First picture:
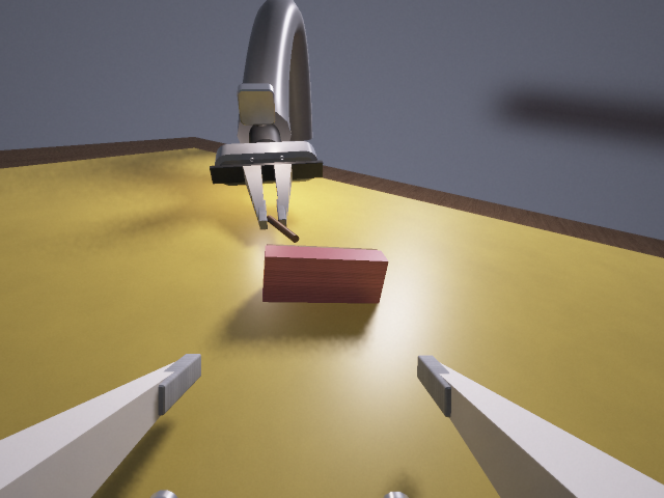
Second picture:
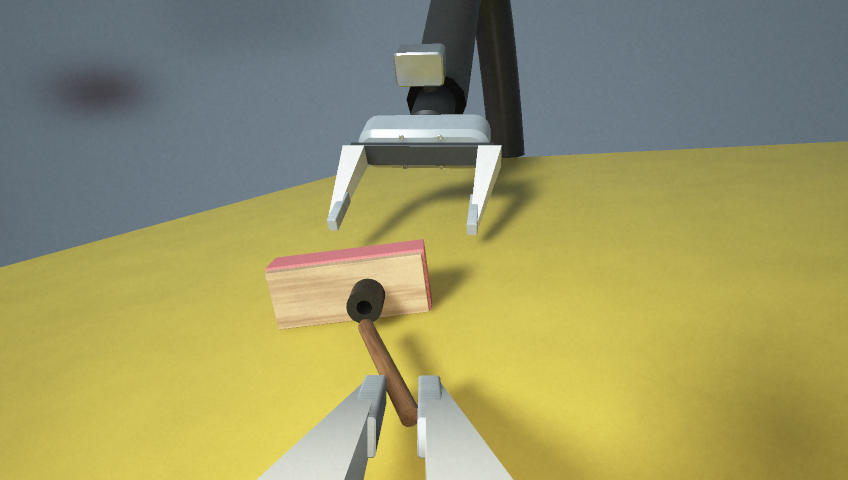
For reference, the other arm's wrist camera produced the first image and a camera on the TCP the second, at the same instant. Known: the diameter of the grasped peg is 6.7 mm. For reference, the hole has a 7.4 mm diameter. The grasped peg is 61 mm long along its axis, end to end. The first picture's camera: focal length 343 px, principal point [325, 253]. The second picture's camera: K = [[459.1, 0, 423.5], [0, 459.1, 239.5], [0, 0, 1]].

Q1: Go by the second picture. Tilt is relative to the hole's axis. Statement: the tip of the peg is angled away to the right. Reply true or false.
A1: false
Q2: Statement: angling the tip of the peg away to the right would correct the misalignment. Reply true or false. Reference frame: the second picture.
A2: true
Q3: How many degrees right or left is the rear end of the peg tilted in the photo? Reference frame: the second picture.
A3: 20° right.
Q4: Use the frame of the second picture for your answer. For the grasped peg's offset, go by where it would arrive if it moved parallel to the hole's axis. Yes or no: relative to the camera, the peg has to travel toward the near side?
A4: No
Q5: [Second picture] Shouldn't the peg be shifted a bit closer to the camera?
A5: No
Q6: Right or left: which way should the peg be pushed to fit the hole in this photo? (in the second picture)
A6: It should be pushed to the left.
